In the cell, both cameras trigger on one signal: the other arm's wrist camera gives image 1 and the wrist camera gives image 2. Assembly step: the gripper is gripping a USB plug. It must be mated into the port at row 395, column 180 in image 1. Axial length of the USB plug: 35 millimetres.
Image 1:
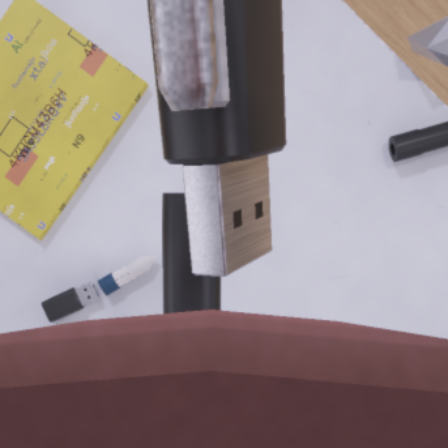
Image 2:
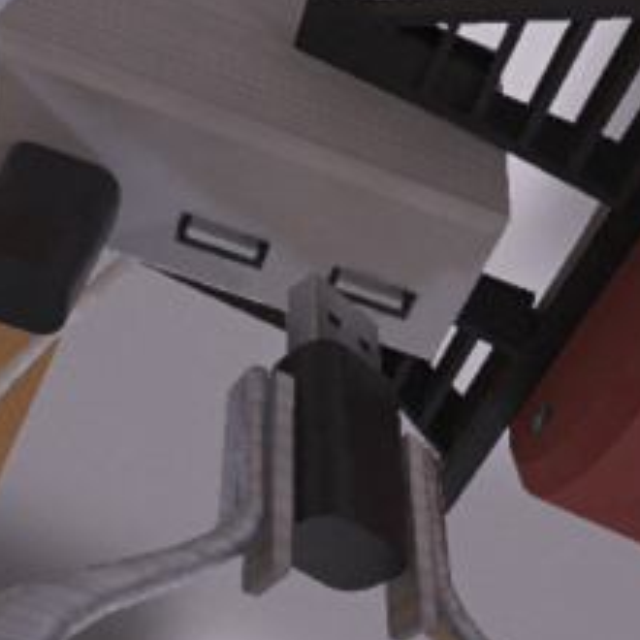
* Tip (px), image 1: (234, 262)
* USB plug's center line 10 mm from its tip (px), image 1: (228, 175)
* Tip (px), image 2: (334, 307)
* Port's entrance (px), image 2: (370, 293)
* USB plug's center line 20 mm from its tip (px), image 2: (337, 437)
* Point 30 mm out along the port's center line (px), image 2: (352, 445)
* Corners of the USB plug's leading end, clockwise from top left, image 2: (286, 289), (314, 269), (379, 325), (351, 342)
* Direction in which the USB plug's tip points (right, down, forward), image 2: [-0.02, -0.82, 0.57]
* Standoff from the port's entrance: 14.5 mm
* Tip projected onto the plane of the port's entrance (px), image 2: (344, 242)
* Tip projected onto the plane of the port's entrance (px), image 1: (232, 380)
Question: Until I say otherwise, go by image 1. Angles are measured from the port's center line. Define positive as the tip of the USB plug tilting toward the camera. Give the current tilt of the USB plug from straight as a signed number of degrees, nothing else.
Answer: -8
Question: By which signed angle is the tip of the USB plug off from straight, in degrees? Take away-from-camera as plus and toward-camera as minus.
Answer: +8°
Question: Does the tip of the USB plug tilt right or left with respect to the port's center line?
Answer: Right
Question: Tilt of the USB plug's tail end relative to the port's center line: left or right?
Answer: Left
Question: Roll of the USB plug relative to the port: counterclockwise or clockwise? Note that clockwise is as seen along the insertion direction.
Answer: Clockwise
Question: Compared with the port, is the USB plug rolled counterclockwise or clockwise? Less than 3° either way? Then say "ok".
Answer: Clockwise
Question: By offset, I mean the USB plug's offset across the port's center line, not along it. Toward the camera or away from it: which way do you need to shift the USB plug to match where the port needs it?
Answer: Toward
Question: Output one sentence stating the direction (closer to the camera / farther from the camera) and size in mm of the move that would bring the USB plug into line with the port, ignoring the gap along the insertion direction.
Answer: Move it 6.0 mm closer to the camera.
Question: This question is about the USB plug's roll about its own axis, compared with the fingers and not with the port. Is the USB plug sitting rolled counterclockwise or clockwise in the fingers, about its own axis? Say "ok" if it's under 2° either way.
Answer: Clockwise
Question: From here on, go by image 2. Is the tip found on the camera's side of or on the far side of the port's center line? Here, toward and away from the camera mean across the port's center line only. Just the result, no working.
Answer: Camera's side
